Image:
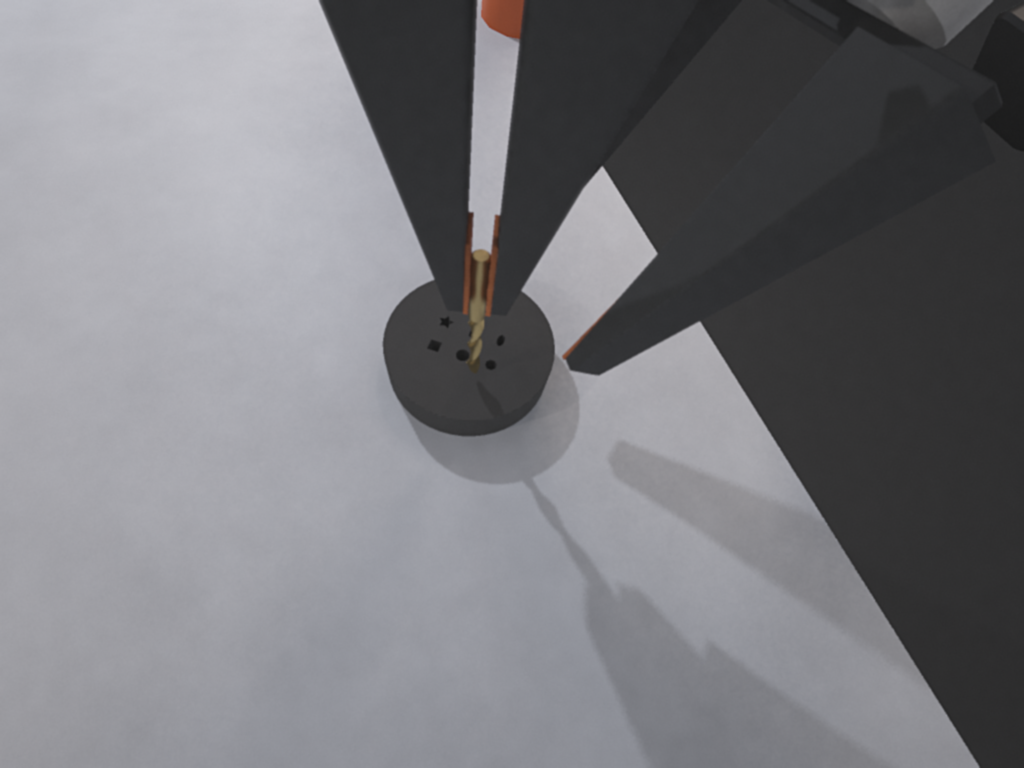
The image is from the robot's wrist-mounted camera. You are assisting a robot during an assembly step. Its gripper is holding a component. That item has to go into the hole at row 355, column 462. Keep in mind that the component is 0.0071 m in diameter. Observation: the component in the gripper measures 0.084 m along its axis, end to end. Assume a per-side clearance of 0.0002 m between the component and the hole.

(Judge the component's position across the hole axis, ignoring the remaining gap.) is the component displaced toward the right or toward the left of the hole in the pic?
toward the right

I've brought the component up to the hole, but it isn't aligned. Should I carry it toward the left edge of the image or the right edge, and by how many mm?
The left edge, 5.6 mm

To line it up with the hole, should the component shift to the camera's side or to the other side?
the other side

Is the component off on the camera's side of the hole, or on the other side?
the camera's side
